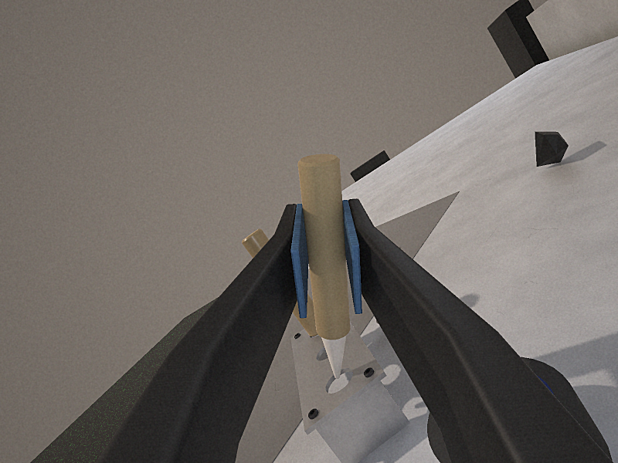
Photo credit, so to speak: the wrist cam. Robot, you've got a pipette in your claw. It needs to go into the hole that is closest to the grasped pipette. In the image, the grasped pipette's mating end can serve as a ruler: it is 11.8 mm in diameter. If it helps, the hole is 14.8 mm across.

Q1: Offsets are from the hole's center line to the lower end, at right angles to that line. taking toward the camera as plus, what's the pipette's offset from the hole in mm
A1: -2 mm
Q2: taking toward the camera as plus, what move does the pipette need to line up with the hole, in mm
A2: +2 mm
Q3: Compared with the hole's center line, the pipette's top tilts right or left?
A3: right
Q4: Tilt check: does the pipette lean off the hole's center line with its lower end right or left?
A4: left
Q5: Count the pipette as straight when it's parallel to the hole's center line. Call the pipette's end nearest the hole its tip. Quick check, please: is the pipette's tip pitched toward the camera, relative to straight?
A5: No
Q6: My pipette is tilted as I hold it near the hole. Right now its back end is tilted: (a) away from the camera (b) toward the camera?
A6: b
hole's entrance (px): (339, 380)
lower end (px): (337, 376)
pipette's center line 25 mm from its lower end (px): (333, 333)
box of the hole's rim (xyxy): [325, 368, 352, 393]
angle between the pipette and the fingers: 90°
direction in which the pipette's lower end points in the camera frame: [0.09, 0.91, 0.41]
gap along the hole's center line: 1 mm
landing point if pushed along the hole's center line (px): (338, 378)
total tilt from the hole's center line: 32°
